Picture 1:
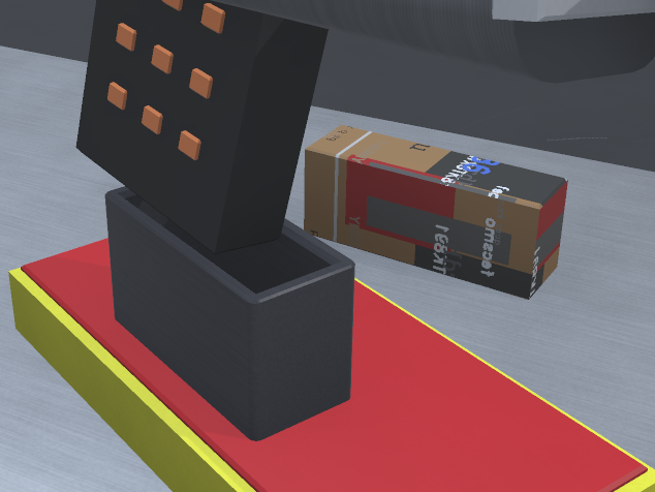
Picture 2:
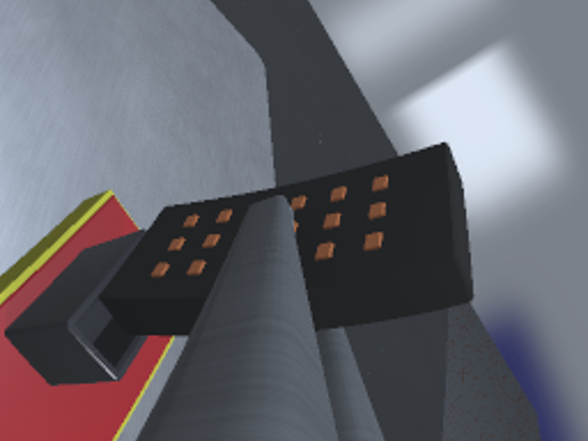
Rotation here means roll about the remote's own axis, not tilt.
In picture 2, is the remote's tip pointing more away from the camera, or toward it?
away
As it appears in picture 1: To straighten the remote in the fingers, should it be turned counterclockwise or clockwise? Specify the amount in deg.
0°
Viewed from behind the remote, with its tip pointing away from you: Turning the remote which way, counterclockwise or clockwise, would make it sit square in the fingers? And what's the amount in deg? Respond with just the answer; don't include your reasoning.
0°
